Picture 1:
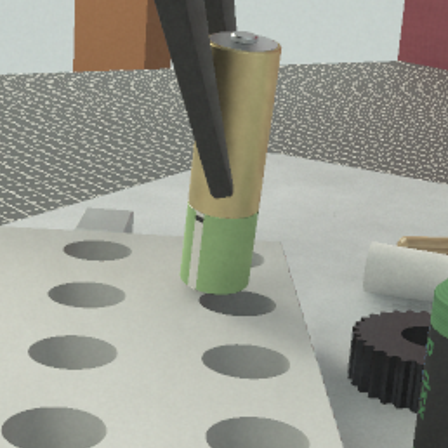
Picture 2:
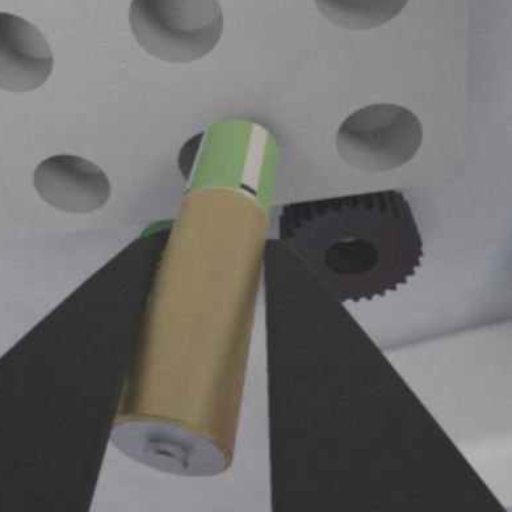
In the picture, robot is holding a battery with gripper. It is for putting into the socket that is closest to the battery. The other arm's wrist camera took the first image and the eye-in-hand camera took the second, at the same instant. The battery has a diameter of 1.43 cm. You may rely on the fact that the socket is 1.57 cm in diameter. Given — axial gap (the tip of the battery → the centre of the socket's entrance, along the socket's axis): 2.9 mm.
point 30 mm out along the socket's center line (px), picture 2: (206, 293)
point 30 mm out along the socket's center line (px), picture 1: (248, 157)
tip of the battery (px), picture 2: (240, 148)
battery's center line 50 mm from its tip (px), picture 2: (167, 450)
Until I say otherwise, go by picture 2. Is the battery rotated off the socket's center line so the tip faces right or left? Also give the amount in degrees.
right, 7.5 degrees
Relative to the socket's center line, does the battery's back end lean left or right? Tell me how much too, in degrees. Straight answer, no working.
left, 7.5 degrees
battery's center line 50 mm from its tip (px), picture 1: (243, 41)
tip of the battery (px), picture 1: (214, 279)
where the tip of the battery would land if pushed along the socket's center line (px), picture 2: (240, 139)
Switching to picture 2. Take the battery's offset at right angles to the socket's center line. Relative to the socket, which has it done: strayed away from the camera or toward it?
toward
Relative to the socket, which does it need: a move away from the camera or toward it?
away
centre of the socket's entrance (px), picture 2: (218, 163)
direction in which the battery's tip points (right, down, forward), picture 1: [-0.10, 0.89, 0.45]
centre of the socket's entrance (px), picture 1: (237, 302)
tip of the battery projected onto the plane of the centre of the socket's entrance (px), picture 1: (213, 292)
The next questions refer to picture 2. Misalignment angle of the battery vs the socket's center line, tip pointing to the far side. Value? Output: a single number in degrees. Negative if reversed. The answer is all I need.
-4.5
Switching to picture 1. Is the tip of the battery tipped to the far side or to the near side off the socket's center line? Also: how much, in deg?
far side, 8.3 degrees
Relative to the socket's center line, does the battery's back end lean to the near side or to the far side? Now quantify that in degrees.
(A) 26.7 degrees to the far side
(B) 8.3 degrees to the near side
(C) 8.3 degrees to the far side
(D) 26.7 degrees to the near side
B
